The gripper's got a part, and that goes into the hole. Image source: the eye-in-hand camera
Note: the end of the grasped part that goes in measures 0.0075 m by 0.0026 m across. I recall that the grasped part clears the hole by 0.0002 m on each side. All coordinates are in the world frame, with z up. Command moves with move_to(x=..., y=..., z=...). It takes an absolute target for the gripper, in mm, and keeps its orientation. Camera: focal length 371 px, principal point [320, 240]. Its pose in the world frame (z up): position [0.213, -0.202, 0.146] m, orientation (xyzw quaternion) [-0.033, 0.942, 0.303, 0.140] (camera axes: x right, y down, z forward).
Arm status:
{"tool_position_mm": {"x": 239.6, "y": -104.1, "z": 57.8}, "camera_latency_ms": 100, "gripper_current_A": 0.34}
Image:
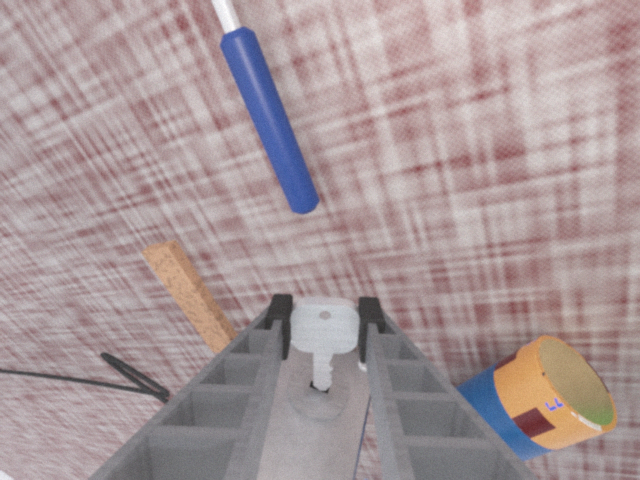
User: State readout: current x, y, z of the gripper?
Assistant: {"x": 239.6, "y": -104.1, "z": 57.8}
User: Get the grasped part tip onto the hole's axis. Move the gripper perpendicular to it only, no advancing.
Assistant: move_to(x=240.9, y=-104.4, z=57.3)
